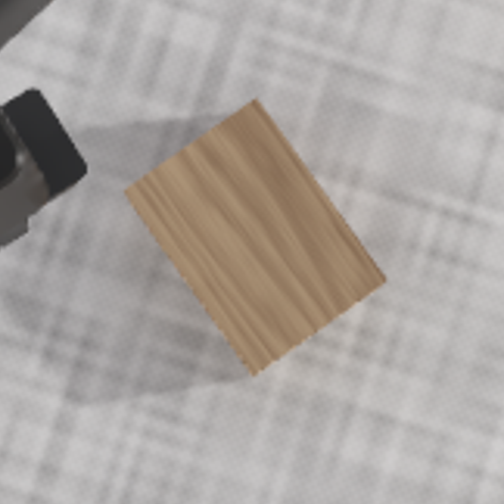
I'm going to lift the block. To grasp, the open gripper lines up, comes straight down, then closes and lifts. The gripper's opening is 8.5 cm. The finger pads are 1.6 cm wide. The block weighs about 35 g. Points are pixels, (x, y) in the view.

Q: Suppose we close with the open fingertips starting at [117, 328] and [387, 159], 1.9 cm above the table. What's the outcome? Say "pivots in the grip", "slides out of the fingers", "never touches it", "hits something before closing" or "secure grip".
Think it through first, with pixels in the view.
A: Way in: clear.
The fingers overlap it by 0.3 cm from their tips.
Width at the pads: 4.3 cm
Once gripped, the pads press on it head-on.
Weight: about 35 g
Center of mass: [254, 239], 0.1 cm horizontally from the middle of where it's gripped
The pads can hold that.
Answer: secure grip
